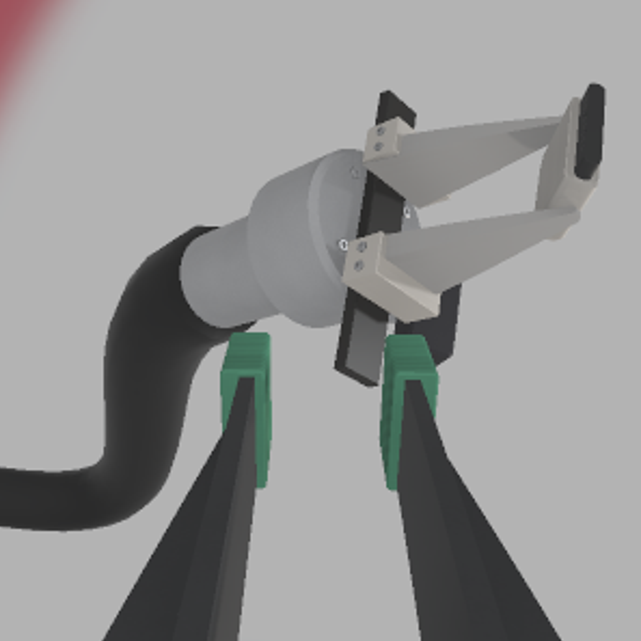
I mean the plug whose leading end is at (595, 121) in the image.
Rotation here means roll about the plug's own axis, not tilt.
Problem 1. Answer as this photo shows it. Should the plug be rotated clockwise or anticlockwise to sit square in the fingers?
anticlockwise
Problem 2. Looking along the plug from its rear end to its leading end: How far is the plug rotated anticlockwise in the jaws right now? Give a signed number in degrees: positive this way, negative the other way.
5
